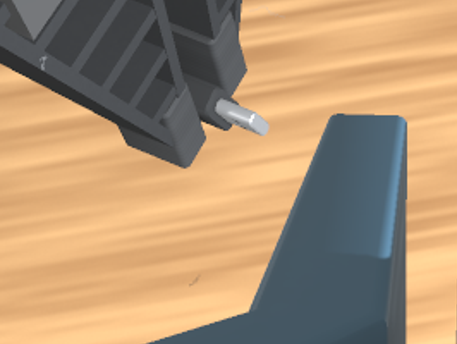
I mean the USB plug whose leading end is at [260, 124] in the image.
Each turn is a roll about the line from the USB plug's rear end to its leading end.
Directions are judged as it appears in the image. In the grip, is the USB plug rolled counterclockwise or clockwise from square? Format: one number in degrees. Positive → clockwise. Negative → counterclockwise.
-17

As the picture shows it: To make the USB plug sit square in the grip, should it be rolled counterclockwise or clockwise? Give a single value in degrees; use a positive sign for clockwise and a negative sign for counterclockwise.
+17
